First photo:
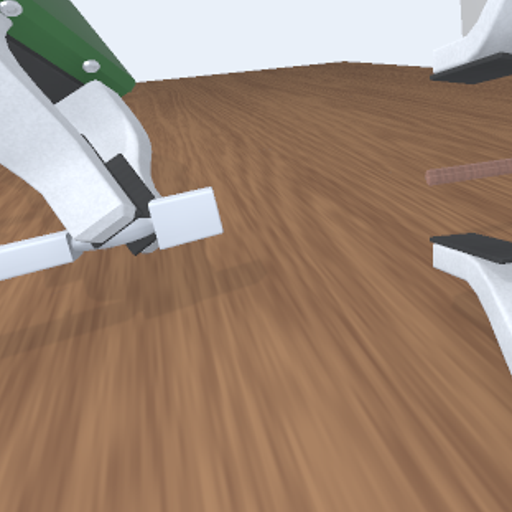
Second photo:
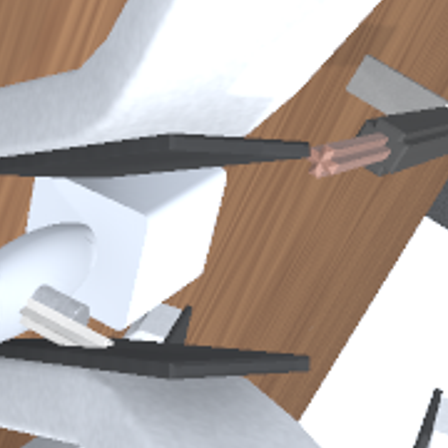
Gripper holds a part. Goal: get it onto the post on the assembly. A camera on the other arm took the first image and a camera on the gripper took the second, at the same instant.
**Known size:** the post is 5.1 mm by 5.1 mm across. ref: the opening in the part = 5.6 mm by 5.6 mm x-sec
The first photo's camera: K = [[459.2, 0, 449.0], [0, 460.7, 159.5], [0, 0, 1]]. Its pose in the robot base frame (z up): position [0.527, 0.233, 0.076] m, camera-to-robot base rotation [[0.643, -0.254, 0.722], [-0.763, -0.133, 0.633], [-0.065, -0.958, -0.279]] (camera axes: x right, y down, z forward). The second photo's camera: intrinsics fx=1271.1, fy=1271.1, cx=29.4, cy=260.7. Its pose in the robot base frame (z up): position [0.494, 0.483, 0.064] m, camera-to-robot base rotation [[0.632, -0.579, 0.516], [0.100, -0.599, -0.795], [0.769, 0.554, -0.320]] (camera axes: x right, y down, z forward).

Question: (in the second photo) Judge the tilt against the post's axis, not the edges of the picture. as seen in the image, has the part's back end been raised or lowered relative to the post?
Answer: it's been lowered.
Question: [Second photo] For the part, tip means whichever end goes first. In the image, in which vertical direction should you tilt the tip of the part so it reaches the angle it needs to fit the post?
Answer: Down
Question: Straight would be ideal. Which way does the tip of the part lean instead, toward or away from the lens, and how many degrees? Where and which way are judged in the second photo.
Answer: Toward the lens, 12°
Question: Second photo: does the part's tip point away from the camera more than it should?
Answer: no
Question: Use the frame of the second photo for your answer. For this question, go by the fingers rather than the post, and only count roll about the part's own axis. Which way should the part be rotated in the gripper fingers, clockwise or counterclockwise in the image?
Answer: Counterclockwise
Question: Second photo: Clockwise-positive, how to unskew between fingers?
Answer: -25°
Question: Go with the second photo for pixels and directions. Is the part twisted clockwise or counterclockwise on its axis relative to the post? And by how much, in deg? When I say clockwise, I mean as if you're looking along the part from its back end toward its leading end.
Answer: 11° counterclockwise
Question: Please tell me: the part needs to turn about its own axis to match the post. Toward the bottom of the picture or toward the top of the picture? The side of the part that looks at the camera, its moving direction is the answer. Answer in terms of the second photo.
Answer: Down
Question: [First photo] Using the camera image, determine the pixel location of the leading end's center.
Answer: [217, 208]
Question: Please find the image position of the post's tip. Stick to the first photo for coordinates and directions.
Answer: [425, 178]
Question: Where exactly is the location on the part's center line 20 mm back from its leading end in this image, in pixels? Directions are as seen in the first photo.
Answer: [142, 227]
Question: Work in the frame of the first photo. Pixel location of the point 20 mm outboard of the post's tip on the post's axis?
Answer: [367, 186]
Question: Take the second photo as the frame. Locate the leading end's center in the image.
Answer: [162, 201]
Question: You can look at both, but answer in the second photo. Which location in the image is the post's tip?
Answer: [319, 161]
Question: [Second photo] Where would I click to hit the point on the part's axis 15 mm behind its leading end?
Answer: [88, 245]
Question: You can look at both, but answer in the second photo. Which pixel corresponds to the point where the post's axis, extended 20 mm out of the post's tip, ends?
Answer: [283, 170]
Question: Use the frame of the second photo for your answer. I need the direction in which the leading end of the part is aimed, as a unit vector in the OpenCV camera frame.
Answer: [0.58, -0.33, 0.74]
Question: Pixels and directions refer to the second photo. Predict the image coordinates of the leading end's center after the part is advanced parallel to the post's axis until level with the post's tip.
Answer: [319, 161]
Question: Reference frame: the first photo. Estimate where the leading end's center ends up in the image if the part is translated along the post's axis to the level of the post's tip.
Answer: [425, 178]
